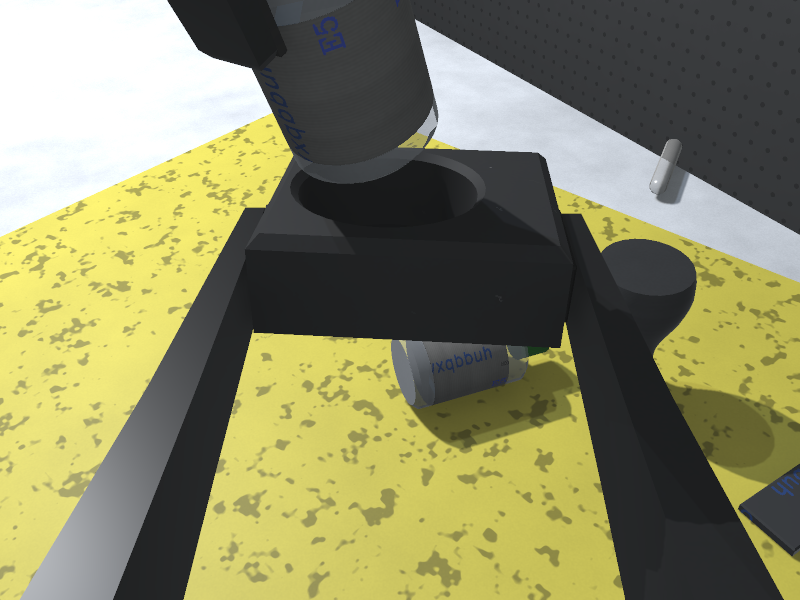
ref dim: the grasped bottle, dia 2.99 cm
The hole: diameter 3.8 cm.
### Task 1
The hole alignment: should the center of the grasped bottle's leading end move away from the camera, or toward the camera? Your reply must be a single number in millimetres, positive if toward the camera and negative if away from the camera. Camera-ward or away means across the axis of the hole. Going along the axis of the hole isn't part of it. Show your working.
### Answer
Leading end at (367, 136), hole at (388, 184)
Gap along the axis ≈ 11.6 mm
Pushed straight in, it lands at (367, 190)
Its miss has a component of 6.3 px toward the camera
Scale that way ≈ 1.91 px/mm
Offset = 6.3 / 1.91 = 3.3 mm
=> -3.3
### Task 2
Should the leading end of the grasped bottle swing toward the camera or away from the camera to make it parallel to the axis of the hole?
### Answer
toward
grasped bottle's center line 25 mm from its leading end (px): (327, 28)
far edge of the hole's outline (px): (387, 151)
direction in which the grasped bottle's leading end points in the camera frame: [0.24, 0.59, 0.77]
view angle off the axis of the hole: 67°
